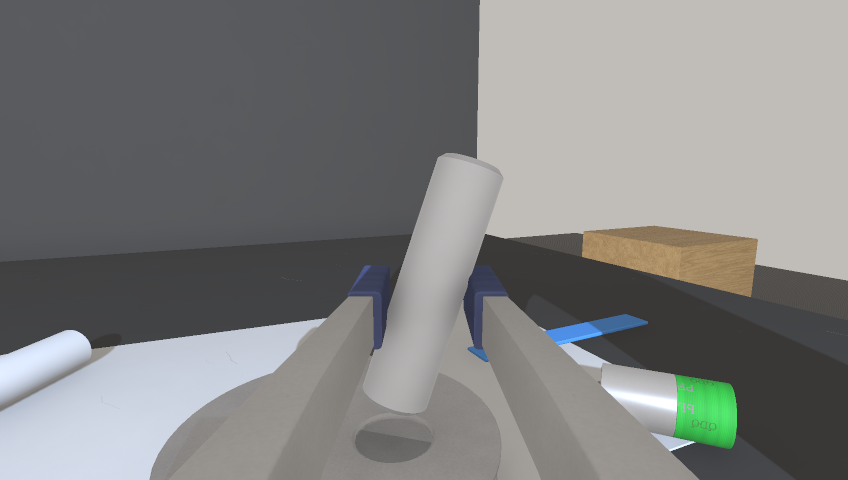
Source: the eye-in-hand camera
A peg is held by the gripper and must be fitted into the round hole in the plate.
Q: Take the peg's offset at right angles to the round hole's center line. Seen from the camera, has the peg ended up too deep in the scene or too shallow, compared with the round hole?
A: Too shallow
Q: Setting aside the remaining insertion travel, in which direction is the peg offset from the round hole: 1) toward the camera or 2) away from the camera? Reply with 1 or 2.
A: 1
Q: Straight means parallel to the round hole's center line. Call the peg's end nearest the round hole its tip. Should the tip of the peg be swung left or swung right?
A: It should be swung right.
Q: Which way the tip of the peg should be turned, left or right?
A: It should be turned to the right.
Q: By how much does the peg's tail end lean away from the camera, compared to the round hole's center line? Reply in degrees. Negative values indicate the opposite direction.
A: 6
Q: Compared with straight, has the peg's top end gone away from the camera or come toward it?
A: Away
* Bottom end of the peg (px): (393, 400)
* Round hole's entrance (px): (393, 435)
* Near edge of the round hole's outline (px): (394, 460)
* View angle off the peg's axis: 68°
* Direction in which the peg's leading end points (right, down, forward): [-0.31, 0.95, 0.03]
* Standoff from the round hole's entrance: 15.3 mm
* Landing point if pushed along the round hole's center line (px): (393, 442)
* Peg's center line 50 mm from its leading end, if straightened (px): (391, 255)
